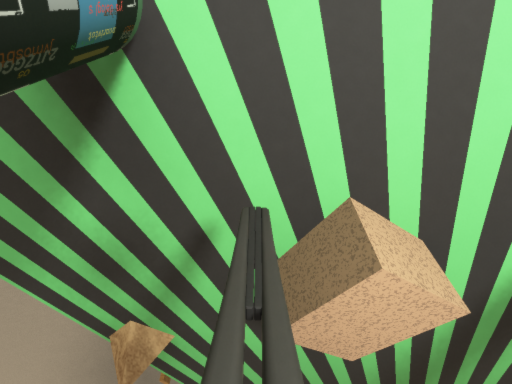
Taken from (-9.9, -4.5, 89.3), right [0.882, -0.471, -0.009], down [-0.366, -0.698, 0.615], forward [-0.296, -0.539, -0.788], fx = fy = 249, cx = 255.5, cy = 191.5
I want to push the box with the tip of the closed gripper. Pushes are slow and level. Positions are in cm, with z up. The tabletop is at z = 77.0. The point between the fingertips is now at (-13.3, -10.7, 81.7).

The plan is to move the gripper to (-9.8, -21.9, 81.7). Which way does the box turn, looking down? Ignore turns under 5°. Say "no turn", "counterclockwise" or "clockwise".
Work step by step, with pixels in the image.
The push goes from (255, 212) to (389, 312).
In the image, it goes mostly right.
The center of mass is at (351, 286). Projected to the push's height, it's at (360, 315).
The push's line passes above the center of mass.
Pushing right, above the center of mass, turns it clockwise.
Answer: clockwise
